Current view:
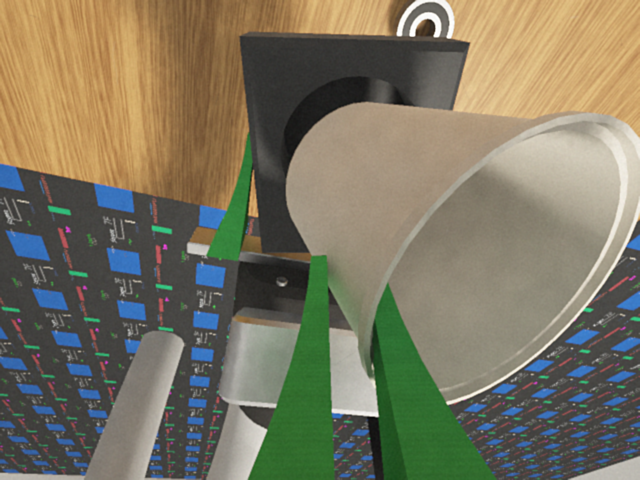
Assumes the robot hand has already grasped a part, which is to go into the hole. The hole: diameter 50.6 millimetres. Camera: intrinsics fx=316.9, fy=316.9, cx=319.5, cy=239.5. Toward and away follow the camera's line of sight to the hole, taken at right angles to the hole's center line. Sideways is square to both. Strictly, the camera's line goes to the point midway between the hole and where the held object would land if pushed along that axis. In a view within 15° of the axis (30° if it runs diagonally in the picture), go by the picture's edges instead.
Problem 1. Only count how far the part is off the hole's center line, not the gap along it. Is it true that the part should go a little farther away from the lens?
No
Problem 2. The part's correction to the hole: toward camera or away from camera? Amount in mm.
Toward camera, 2.7 mm.
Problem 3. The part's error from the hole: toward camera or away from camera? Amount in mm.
Away from camera, 2.7 mm.
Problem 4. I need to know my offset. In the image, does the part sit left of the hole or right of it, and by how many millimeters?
Left of it, 0.9 mm
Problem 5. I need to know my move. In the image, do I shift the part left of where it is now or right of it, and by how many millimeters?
Right of it, 0.9 mm
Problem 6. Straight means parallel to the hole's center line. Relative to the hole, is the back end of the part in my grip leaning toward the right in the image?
Yes
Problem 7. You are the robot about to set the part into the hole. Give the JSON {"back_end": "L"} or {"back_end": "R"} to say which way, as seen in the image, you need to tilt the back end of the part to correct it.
{"back_end": "L"}
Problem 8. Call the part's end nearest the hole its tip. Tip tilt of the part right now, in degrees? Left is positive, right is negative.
+20°
